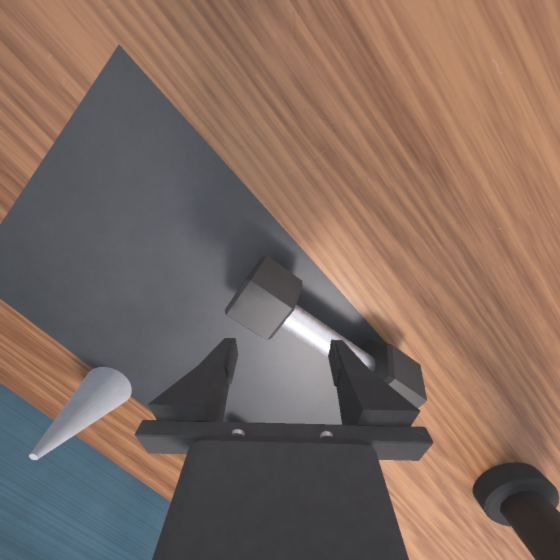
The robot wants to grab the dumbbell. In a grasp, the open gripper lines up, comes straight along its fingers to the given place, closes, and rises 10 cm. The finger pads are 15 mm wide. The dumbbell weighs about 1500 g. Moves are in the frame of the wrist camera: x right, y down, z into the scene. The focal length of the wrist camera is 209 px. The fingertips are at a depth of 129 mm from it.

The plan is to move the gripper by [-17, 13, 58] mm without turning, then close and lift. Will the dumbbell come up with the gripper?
No

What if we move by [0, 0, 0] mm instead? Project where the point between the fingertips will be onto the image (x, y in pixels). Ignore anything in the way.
[283, 347]

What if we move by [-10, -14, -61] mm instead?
[256, 363]
